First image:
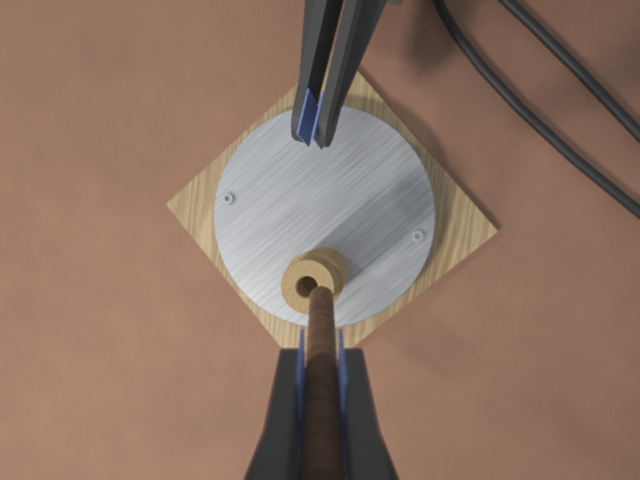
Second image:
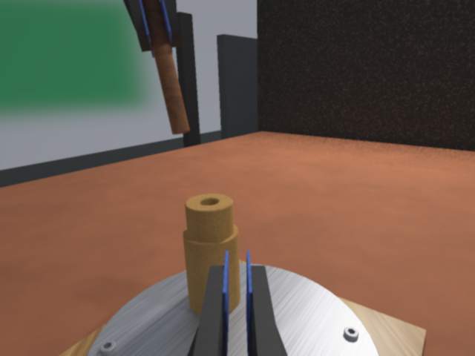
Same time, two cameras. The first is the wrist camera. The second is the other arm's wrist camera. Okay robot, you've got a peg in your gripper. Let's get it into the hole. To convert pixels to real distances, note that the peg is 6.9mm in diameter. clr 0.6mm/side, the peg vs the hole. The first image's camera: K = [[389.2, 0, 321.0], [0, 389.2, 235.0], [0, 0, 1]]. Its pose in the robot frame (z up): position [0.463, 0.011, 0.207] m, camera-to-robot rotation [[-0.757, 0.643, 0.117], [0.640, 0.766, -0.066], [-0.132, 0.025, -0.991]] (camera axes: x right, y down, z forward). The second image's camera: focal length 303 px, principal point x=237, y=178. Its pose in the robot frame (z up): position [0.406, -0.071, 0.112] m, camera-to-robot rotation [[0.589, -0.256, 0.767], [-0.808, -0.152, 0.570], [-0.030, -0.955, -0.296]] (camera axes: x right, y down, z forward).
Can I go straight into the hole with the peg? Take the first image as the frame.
Not yet. Swing the peg's rear end 7° to the left and 16° toward the top of the picture, pivoting on its leading end. Shift the peg 10 mm to the left and 2 mm toward the bottom of the picture. Then guide it straight in.

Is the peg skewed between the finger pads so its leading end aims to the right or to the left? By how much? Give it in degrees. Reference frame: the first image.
0°
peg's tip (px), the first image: x=321, y=296
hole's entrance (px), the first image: x=307, y=286
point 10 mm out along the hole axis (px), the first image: x=302, y=291
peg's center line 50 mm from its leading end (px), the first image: x=321, y=430
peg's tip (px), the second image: x=181, y=132
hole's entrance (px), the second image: x=208, y=201
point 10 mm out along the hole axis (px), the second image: x=207, y=179
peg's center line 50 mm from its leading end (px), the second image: x=151, y=4
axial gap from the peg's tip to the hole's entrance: 31 mm
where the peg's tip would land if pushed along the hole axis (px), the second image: x=187, y=205
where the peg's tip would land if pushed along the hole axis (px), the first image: x=332, y=281

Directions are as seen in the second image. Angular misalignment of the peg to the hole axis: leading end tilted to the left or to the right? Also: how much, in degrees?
right, 9°
